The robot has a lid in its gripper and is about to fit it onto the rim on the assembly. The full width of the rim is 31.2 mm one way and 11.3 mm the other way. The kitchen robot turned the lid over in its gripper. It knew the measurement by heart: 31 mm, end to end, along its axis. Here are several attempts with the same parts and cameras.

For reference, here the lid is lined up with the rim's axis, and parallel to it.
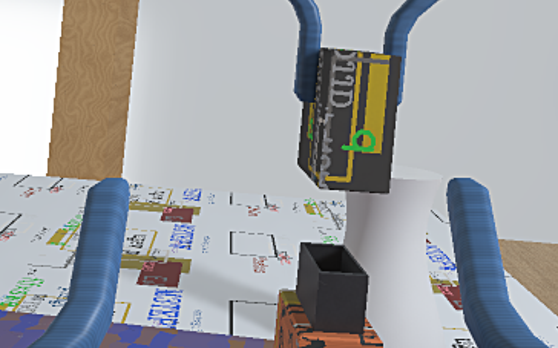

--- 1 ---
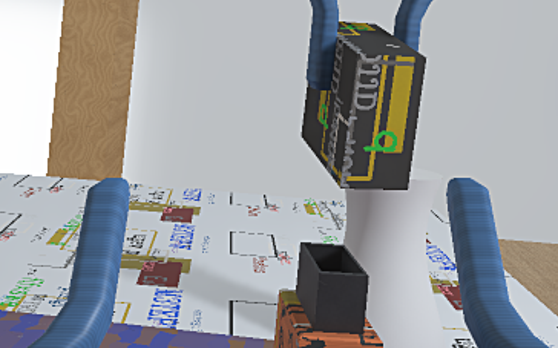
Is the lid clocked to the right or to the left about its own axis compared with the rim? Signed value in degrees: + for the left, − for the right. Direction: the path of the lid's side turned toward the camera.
-7
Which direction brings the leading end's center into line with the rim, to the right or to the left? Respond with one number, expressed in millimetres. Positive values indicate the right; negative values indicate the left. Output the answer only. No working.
-2
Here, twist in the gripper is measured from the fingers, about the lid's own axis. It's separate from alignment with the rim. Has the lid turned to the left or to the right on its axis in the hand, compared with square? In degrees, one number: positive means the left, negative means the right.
9
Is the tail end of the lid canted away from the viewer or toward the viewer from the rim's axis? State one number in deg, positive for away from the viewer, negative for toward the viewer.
-11

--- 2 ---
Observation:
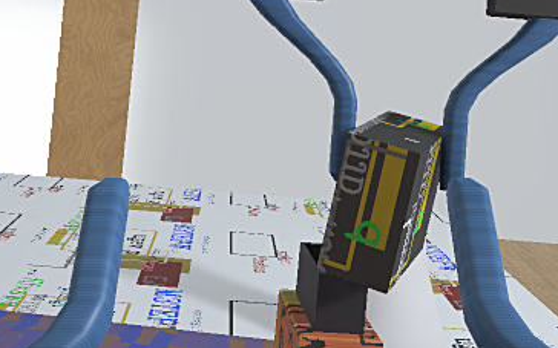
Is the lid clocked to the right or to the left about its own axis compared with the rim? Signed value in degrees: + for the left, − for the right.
26
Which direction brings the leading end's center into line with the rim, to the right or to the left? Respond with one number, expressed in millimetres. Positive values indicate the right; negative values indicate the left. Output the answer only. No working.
-9
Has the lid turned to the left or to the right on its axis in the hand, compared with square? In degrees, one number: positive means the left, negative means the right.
23
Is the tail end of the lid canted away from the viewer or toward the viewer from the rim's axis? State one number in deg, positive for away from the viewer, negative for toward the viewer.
-7

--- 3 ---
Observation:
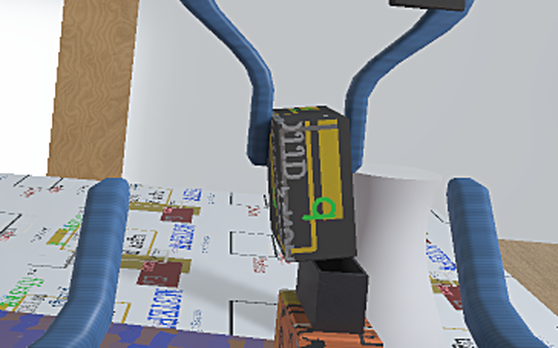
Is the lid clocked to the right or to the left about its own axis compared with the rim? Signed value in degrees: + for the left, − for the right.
1
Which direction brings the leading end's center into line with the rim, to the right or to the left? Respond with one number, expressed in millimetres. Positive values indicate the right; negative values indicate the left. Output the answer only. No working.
5
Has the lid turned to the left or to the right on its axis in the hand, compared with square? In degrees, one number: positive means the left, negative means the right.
0
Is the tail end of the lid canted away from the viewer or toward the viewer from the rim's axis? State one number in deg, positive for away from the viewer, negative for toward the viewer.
-1

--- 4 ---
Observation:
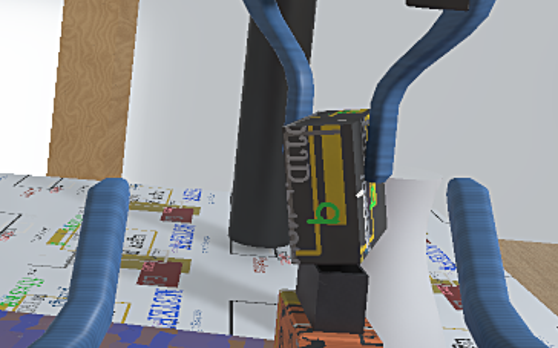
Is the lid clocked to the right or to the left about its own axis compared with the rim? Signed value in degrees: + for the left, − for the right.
22
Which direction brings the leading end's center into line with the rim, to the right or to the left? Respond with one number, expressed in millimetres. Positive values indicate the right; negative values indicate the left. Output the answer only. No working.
-2
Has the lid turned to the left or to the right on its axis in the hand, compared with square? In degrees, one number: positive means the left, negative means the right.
-32
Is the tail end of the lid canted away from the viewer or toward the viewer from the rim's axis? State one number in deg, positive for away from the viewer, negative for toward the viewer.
-1

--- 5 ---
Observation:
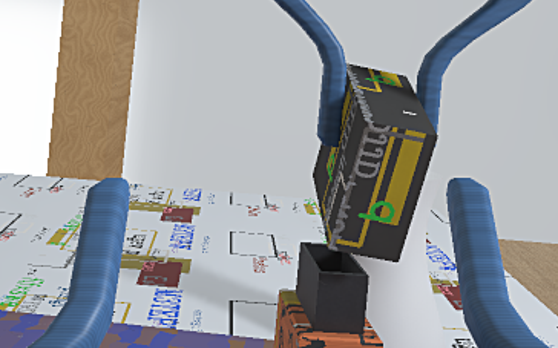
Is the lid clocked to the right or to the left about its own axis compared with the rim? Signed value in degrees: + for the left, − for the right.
0
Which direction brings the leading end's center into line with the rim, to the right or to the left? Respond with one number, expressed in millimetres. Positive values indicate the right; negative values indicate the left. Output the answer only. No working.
-4
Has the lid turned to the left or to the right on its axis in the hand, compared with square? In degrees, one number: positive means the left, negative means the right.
1
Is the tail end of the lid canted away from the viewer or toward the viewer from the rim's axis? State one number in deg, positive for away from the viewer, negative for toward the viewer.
-16

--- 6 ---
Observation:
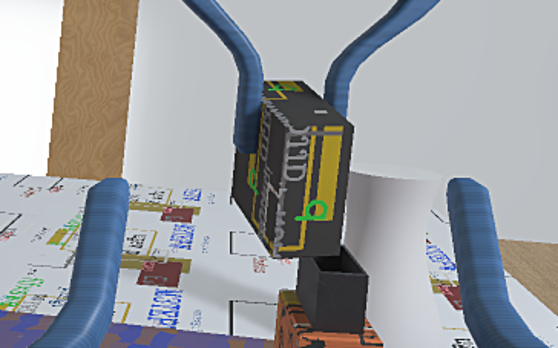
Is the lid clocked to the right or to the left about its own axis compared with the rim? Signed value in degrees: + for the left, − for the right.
-12
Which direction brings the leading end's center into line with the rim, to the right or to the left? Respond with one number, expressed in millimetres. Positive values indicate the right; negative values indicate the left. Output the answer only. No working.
13
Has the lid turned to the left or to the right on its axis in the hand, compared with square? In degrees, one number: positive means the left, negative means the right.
0
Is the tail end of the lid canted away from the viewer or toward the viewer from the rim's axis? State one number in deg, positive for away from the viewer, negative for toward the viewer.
-12

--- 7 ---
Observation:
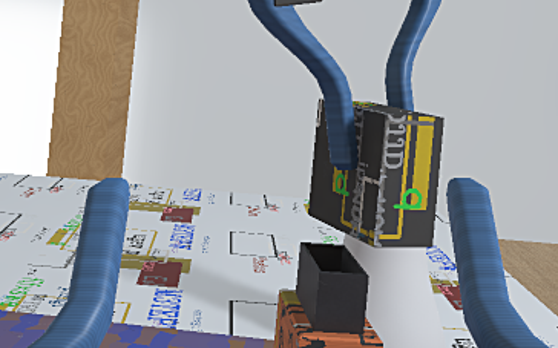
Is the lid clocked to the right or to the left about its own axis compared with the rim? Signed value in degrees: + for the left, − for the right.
-17
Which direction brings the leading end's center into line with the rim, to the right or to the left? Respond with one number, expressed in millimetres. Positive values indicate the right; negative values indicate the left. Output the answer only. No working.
-8
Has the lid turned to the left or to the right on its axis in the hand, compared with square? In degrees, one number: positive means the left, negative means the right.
27
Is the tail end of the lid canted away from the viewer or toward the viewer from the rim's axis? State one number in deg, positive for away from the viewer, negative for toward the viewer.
0
